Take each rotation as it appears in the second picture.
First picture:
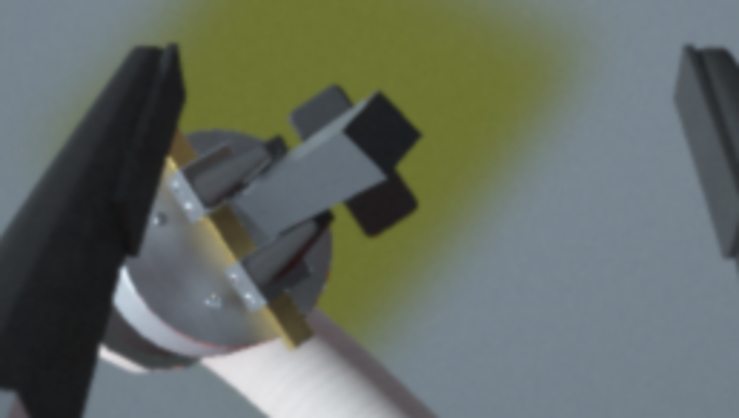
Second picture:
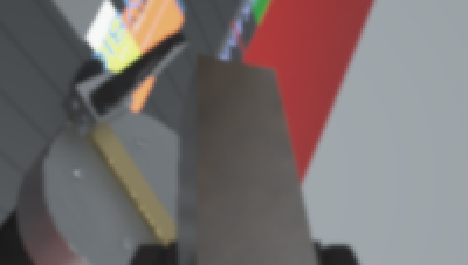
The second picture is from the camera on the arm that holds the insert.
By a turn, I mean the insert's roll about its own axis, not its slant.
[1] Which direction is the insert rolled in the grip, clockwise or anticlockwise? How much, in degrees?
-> clockwise, 13.4°

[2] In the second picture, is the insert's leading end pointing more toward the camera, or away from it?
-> away

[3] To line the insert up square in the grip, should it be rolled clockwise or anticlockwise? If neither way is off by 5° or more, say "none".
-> anticlockwise
